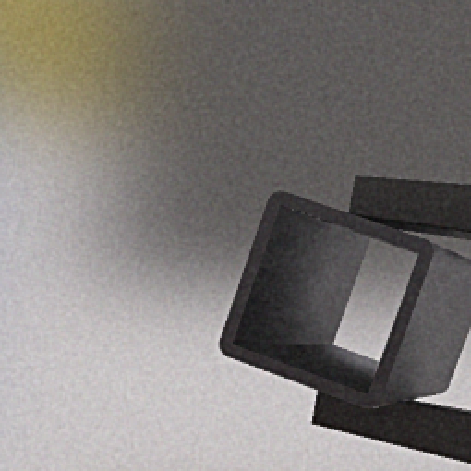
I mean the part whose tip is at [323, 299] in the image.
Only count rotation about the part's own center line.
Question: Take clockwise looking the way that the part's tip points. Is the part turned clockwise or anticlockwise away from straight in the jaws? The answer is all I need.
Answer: anticlockwise
